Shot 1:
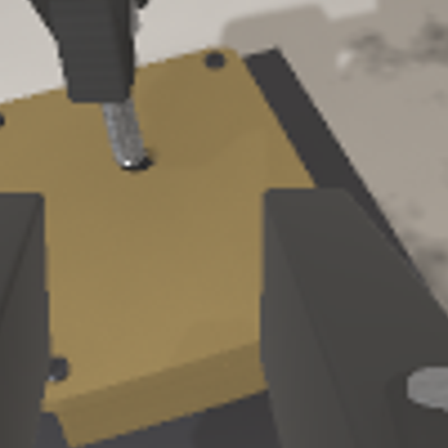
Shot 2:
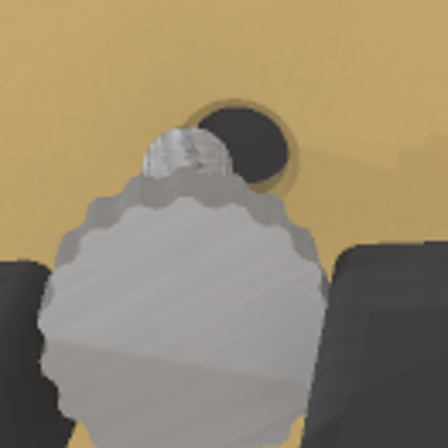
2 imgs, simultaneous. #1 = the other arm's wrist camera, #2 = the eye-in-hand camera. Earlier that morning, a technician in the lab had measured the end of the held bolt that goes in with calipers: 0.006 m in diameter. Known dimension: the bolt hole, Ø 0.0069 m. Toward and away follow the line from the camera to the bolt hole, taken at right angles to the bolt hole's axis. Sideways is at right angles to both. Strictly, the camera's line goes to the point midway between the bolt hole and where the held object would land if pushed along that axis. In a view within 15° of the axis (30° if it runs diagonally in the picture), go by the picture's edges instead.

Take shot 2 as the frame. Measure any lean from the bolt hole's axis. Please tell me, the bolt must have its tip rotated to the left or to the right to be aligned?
To the right.
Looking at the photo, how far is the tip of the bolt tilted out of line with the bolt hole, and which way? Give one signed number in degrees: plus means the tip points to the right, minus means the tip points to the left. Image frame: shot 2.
-7°
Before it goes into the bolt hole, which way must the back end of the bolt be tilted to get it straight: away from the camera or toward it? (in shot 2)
The back end must be tilted 10° away from the camera.
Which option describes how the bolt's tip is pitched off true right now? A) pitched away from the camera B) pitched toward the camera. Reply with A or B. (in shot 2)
A
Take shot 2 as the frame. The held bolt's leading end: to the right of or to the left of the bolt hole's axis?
Left
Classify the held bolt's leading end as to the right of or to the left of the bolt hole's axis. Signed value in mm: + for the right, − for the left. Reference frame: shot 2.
-2.8
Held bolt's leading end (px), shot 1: (130, 157)
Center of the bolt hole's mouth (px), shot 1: (136, 156)
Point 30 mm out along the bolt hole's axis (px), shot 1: (113, 27)
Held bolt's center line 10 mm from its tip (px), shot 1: (118, 111)
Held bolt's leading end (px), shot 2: (187, 167)
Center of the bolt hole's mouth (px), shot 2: (236, 157)
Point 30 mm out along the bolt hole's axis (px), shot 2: (155, 379)
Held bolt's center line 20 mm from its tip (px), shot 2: (187, 266)
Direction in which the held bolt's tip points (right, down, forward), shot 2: [-0.10, -0.42, 0.90]
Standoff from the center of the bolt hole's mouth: 2.5 mm
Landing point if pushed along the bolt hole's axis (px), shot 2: (193, 153)
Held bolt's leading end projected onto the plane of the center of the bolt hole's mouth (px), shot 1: (132, 167)
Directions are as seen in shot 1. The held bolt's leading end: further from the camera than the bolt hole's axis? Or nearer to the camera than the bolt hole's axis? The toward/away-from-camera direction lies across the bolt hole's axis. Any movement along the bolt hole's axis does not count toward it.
Nearer
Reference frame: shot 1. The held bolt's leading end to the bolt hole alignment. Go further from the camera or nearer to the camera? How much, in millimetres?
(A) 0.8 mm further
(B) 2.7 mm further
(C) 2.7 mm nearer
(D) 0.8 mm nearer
B
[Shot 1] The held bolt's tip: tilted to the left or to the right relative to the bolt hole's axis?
Right
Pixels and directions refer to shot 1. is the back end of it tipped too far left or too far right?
left
